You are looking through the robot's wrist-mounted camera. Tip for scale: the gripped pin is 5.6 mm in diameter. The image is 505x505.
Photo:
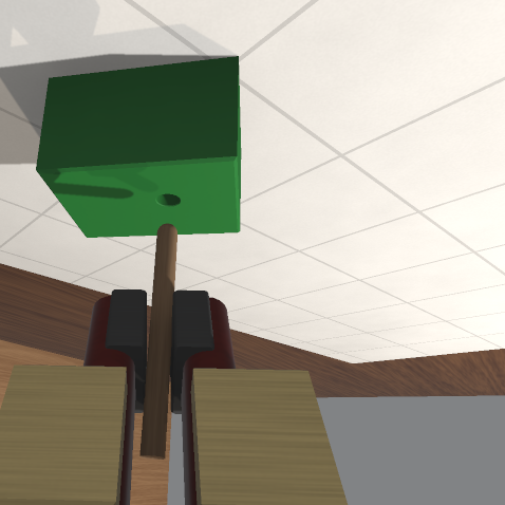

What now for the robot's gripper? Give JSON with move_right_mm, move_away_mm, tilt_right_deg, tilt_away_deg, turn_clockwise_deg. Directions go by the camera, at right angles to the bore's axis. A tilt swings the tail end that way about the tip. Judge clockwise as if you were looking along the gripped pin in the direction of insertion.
{"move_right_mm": -0.3, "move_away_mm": 3.0, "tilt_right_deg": 0, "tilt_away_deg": 9, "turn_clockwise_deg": 0}

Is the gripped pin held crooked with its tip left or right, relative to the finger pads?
right
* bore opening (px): [168, 200]
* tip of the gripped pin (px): [167, 225]
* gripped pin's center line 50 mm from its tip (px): [155, 406]
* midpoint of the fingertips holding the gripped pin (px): [159, 326]
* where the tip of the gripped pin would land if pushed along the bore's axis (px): [169, 195]
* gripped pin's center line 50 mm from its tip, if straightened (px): [157, 411]
